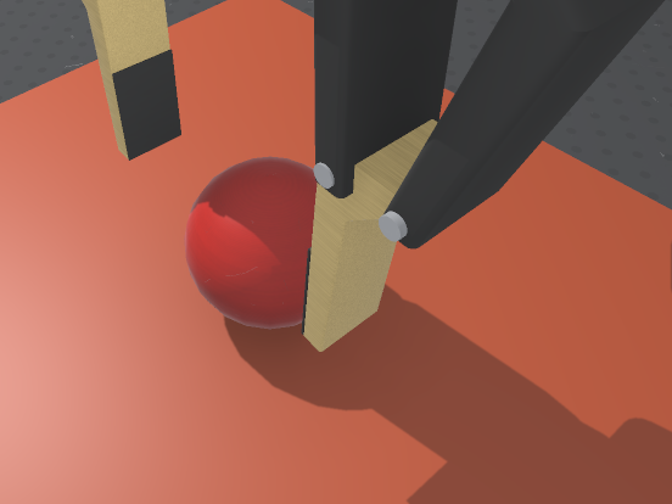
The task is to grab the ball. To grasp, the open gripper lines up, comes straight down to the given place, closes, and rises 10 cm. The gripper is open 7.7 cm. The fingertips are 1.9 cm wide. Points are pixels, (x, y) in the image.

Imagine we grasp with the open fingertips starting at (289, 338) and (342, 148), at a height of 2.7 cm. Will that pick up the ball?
Yes.
